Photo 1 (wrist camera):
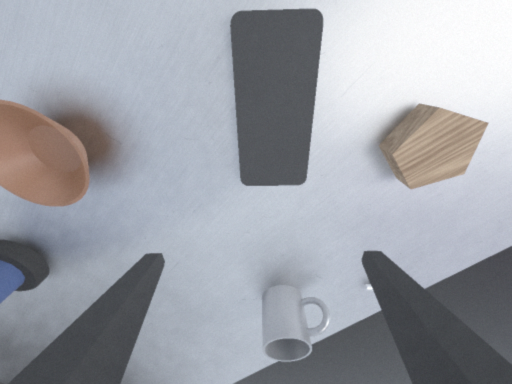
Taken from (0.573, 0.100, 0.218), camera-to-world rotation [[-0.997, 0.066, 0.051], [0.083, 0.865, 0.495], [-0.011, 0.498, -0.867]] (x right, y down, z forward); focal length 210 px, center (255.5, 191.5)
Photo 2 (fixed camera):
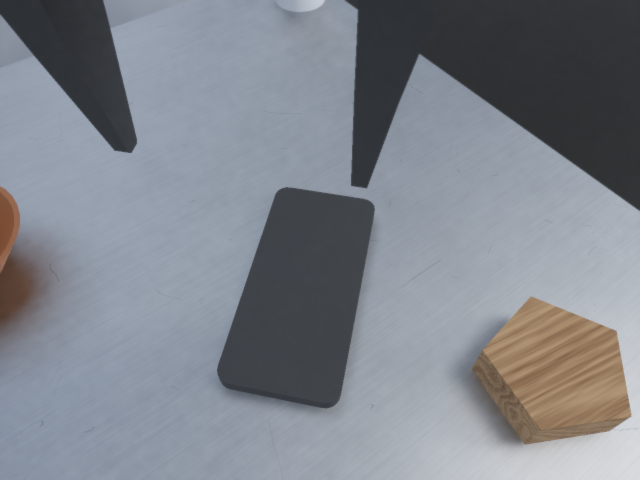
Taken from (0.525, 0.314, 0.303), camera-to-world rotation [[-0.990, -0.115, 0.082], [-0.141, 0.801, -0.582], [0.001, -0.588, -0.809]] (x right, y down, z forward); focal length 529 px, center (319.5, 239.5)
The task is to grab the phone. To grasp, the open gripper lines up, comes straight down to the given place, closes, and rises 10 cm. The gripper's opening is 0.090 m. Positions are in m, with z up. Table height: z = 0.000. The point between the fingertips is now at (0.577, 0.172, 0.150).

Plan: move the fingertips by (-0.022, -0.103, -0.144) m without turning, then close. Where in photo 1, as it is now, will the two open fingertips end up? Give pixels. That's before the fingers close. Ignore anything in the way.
(221, 27) and (334, 23)

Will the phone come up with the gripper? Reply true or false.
true
